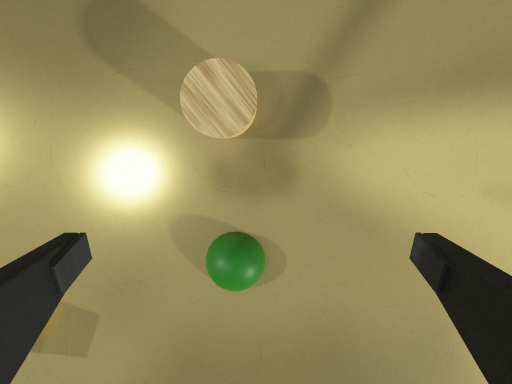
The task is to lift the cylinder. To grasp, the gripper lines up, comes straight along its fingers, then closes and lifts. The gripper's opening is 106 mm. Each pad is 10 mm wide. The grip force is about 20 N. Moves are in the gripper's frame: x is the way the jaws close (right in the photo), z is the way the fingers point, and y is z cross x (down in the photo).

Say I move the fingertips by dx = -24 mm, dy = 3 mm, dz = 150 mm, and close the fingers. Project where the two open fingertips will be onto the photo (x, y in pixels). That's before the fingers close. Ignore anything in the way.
(151, 139) and (290, 139)

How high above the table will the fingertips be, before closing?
24 mm

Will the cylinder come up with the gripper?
No.
